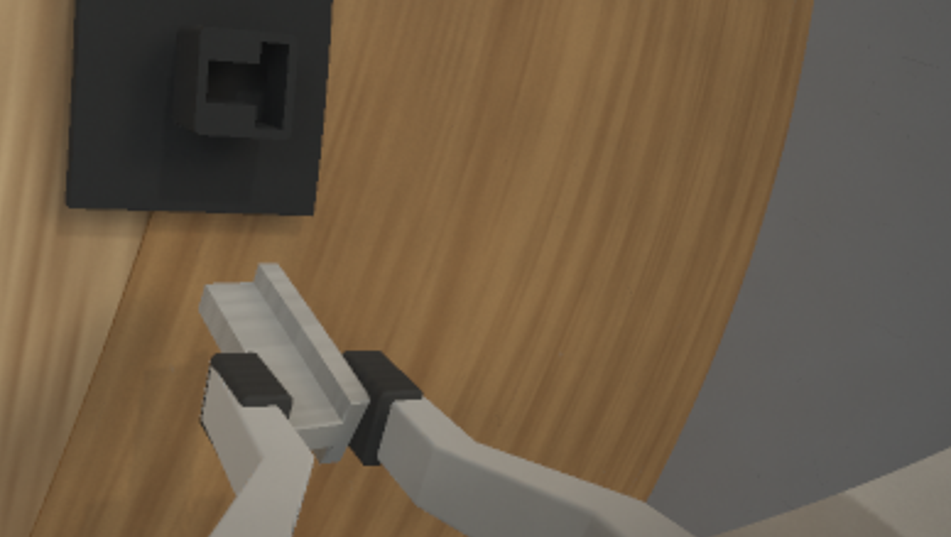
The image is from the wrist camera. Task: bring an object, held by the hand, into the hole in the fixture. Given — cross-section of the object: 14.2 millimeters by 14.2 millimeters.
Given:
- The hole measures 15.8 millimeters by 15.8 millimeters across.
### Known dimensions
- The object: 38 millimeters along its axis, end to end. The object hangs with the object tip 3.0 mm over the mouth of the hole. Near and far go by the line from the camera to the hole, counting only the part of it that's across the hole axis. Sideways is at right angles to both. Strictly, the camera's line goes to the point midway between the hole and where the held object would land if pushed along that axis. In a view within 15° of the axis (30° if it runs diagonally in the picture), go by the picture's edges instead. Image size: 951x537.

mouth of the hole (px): (247, 84)
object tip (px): (234, 294)
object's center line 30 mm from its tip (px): (301, 405)
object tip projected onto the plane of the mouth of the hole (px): (229, 289)
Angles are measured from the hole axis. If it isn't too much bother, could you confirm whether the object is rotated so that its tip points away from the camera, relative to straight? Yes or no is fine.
No
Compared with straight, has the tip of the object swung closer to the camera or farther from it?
closer
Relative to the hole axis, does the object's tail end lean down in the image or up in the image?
down
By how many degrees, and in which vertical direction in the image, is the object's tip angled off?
13.9° up
